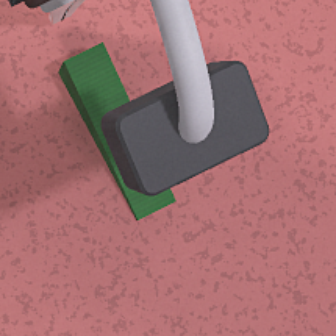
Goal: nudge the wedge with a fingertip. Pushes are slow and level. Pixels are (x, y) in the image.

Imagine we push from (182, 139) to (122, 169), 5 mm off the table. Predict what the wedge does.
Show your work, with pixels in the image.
In the image, it goes mostly left.
The center of mass is at (108, 114).
The push's line passes below the center of mass.
Pushing left, below the center of mass, turns it clockwise.
Answer: It slides, and turns clockwise by about 25° (seen from above).
